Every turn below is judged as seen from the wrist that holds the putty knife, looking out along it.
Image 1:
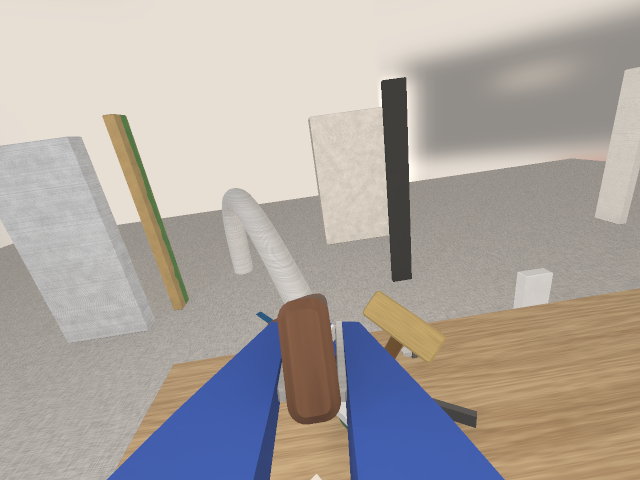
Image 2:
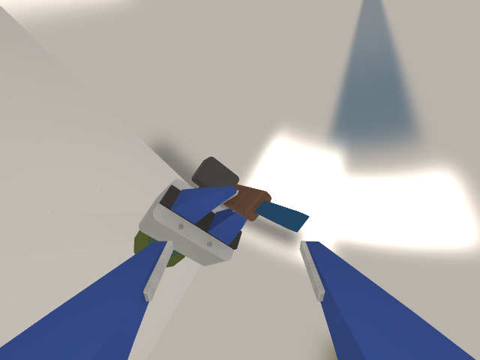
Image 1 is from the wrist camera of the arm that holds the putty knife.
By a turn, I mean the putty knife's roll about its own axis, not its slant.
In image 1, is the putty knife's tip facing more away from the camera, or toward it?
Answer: Away
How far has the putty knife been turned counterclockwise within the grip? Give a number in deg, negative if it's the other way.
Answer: 8
